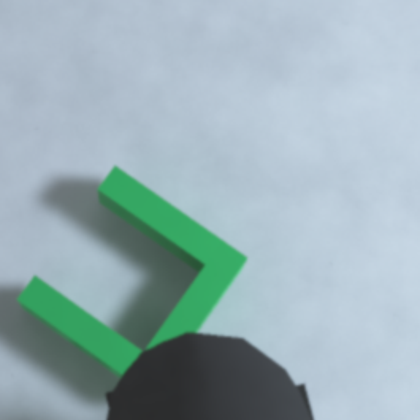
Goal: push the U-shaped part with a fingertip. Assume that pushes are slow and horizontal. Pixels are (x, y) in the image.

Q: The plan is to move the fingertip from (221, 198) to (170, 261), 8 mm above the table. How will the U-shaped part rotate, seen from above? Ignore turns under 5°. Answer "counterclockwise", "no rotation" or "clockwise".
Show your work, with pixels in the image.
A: In the image, it goes mostly down.
The center of mass is at (145, 292).
The push's line passes through the center of mass.
Pushing down, through the center of mass, slides it with almost no turn.
Answer: no rotation
